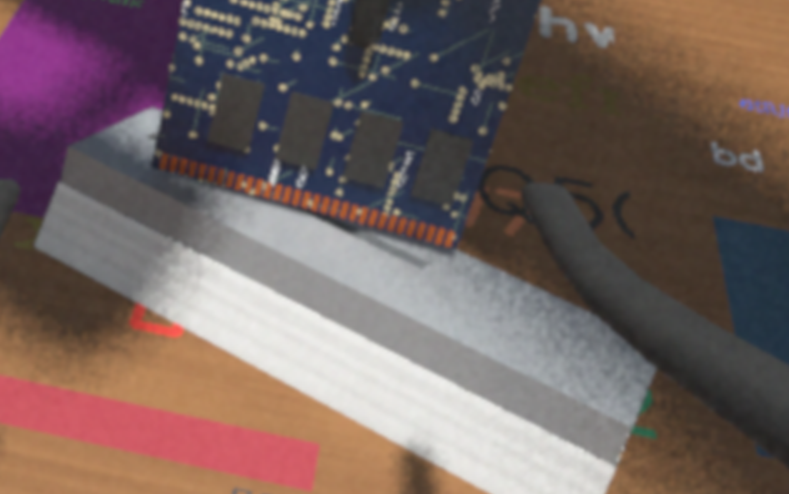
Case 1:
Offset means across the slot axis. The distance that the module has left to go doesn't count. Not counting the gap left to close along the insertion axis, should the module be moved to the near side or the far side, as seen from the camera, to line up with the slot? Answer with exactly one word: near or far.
far

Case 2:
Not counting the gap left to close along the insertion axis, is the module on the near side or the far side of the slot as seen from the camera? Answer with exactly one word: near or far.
near

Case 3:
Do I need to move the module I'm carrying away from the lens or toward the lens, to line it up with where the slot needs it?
I need to move it away from the lens.

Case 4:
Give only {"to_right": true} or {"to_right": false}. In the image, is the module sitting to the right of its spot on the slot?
{"to_right": true}

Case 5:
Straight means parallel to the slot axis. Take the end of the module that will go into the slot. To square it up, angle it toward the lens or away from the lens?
Toward the lens

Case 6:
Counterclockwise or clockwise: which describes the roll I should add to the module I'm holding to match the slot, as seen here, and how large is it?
Clockwise, 20.3°.

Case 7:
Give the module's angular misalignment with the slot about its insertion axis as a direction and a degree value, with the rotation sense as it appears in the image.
anticlockwise 20.3 deg

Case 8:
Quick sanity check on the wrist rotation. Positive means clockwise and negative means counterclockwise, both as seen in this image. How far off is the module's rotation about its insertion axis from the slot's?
-20.3°
